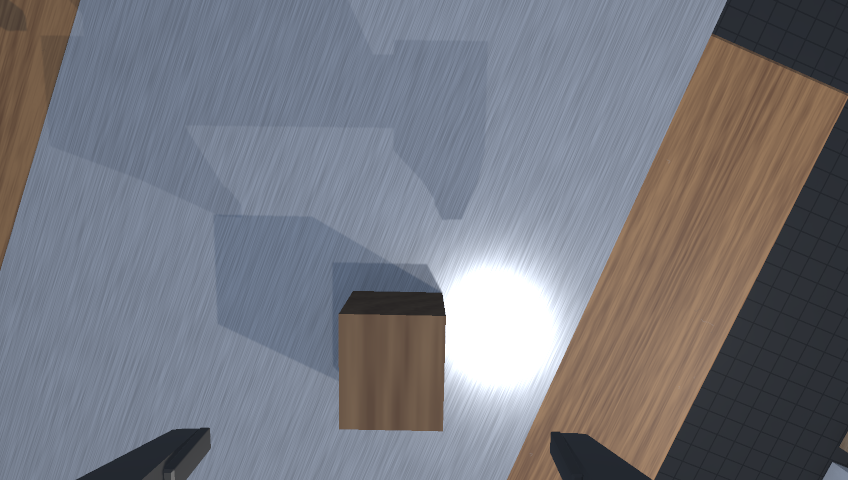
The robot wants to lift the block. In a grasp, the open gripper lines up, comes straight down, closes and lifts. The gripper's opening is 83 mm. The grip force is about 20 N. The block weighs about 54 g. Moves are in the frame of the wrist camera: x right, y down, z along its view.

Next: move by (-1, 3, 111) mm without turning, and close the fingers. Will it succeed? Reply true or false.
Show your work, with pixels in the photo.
Open fingertips: (311, 347) and (486, 349)
Their height above the table: 13 mm
Way in: clear.
The fingers overlap it by 28 mm from their tips.
Width at the pads: 43 mm
Once gripped, the pads press on it head-on.
Weight: about 54 g
Center of mass: (394, 355), 1 mm horizontally from the middle of where it's gripped
The pads can hold that.
Answer: true

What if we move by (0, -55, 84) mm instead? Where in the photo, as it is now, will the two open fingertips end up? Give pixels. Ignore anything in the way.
(299, 225) and (497, 227)

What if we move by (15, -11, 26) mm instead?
(298, 365) and (575, 368)

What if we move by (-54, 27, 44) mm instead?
(107, 465) and (355, 468)

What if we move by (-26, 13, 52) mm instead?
(200, 416) and (437, 418)
